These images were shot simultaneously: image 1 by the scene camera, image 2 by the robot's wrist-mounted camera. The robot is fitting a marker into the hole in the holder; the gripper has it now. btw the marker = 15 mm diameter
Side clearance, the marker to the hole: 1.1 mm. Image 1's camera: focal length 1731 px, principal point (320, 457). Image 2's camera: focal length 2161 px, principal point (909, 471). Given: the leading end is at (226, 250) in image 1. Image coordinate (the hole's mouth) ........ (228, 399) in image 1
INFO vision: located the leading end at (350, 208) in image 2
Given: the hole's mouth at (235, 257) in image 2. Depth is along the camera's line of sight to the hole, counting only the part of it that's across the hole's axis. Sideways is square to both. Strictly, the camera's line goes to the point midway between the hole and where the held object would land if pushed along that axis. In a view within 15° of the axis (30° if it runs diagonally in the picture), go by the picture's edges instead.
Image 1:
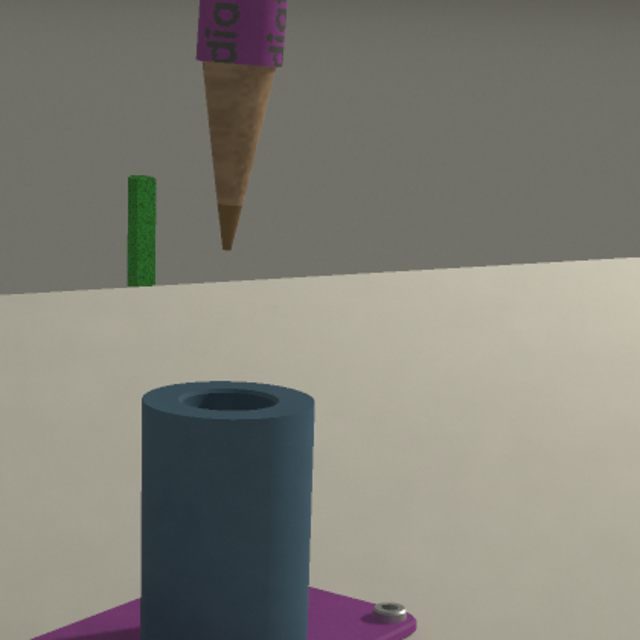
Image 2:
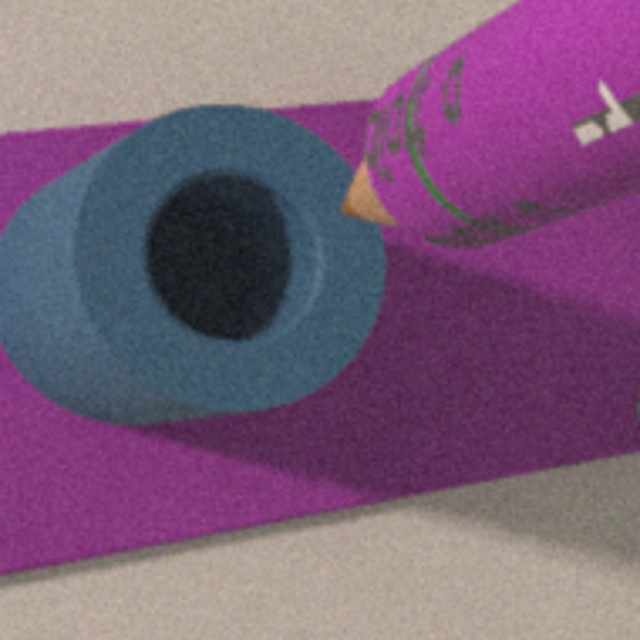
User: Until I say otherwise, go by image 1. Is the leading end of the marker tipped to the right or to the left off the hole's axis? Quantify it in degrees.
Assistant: 3° left

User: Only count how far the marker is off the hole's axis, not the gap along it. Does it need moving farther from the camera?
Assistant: Yes.

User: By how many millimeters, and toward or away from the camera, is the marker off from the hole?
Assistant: 3.5 mm toward the camera.

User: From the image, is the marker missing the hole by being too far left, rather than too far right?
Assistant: Yes

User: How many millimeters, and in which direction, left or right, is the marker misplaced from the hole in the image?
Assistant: 0.9 mm, left

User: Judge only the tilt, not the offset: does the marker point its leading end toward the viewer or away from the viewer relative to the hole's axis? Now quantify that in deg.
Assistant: 1° toward

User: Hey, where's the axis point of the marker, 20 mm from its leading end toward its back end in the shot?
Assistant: (234, 135)

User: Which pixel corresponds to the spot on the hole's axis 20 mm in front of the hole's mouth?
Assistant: (231, 291)

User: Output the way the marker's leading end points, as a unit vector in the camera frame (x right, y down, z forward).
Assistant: [-0.08, 0.97, 0.23]

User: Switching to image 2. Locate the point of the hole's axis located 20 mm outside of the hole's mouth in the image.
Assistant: (292, 237)

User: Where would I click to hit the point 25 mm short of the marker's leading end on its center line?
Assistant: (430, 168)

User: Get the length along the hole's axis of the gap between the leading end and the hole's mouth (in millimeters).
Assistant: 27.9

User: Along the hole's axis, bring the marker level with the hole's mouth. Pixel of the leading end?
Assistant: (264, 239)

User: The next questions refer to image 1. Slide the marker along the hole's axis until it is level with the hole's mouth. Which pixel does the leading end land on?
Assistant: (223, 403)
